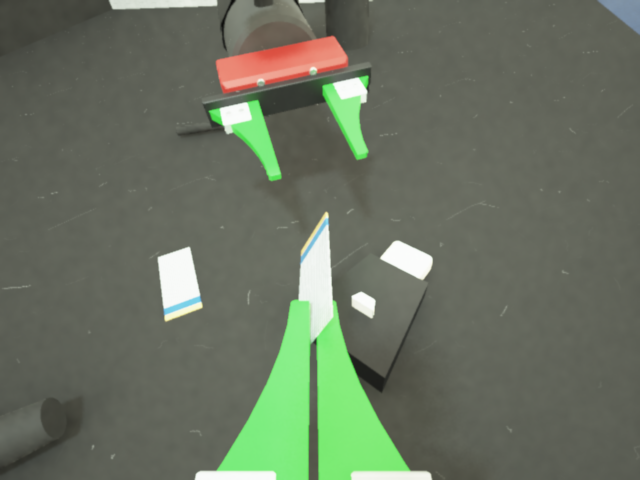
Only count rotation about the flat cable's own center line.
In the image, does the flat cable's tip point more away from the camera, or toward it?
Away

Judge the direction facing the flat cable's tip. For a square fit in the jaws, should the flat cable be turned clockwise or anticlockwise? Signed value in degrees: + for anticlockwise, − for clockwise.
-28

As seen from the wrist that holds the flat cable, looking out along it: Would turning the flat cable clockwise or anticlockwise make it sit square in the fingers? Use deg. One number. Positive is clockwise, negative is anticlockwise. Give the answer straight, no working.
-28
